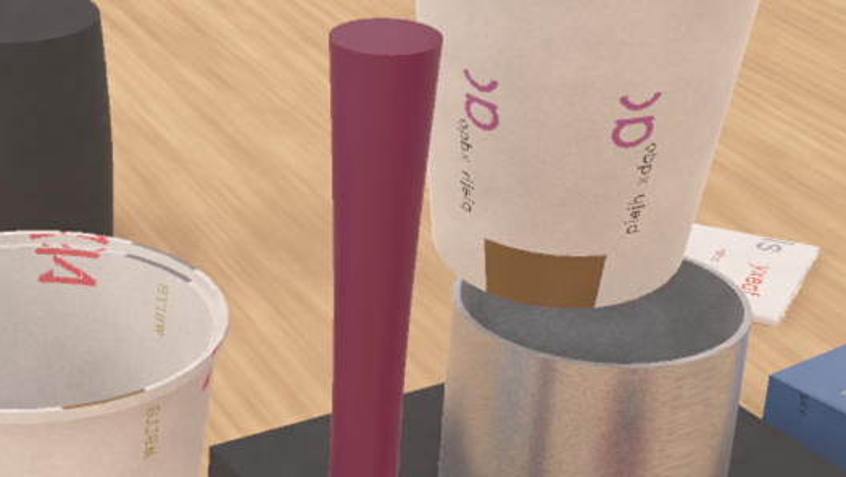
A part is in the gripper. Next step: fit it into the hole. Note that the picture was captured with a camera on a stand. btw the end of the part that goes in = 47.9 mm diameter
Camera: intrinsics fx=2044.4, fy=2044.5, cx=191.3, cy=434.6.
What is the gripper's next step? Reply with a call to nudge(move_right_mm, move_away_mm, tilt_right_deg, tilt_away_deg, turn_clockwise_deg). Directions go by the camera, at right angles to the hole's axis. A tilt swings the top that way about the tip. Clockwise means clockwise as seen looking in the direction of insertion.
nudge(9.3, -3.0, 0, 9, 0)
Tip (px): x=557, y=237
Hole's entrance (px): x=600, y=298
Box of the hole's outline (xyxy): [459, 240, 743, 363]
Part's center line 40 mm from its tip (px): x=577, y=50
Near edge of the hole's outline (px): x=595, y=362
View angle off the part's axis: 57°
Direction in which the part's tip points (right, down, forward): [0.02, 0.78, 0.62]
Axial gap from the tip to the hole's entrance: 0.0107 m
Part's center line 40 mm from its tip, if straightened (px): x=577, y=36
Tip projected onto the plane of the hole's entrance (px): x=552, y=287
